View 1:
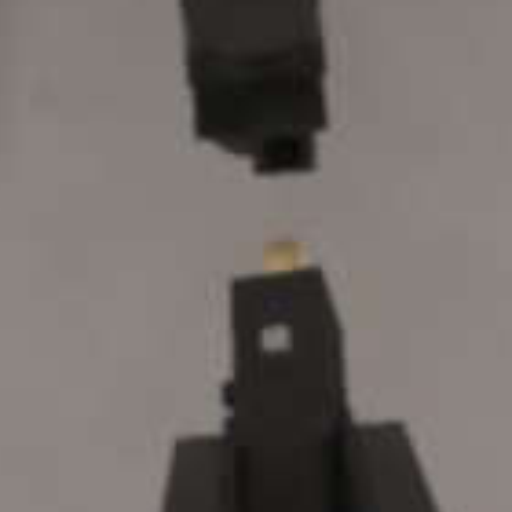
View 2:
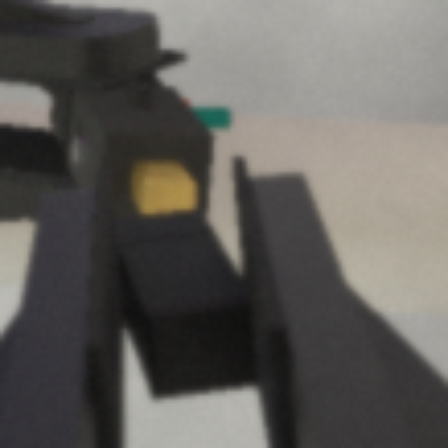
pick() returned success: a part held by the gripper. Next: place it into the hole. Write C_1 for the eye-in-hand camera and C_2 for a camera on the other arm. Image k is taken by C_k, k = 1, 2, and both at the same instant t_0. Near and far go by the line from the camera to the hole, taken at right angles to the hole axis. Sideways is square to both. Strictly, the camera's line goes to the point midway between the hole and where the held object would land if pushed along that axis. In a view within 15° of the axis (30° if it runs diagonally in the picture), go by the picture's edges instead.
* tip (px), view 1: (285, 255)
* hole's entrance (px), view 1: (283, 152)
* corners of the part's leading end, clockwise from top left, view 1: (263, 243), (297, 237), (307, 266), (274, 271)
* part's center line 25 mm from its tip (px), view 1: (293, 464)
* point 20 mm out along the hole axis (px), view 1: (299, 306)
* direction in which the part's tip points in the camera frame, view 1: [0.03, -0.69, 0.73]
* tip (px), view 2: (170, 201)
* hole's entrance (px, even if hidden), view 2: (157, 250)
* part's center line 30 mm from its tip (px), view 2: (113, 115)
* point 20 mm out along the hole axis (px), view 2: (128, 188)
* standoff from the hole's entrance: 11.4 mm
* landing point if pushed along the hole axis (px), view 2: (189, 237)
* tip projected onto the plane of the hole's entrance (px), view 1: (277, 170)
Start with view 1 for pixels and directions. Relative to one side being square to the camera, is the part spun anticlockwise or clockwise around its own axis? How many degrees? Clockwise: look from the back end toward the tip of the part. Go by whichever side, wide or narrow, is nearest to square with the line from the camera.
Can't tell exactly from this view: probably between 10.0° clockwise and 20.0° anticlockwise. A closer look or another angle would help.
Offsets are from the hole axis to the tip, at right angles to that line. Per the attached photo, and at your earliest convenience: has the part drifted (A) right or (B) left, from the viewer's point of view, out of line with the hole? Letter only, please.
B
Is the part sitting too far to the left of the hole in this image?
Yes
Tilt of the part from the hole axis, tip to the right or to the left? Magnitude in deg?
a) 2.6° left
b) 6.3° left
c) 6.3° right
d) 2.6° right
d
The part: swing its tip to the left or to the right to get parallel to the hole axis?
left
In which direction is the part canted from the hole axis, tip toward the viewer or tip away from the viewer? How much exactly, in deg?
away, 3.3°
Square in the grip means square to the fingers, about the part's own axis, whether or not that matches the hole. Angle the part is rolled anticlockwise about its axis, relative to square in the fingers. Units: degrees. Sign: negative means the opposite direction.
9.7
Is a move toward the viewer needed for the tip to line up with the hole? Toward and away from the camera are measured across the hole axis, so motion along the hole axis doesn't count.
yes
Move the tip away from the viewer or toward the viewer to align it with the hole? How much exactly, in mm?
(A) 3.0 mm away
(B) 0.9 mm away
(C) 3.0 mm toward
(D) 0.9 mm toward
C
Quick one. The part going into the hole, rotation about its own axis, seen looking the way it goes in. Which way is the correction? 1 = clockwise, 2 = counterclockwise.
1
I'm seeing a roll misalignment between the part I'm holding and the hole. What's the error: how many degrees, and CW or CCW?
9.8° CCW
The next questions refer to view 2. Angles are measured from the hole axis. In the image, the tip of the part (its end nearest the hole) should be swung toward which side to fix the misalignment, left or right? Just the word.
left
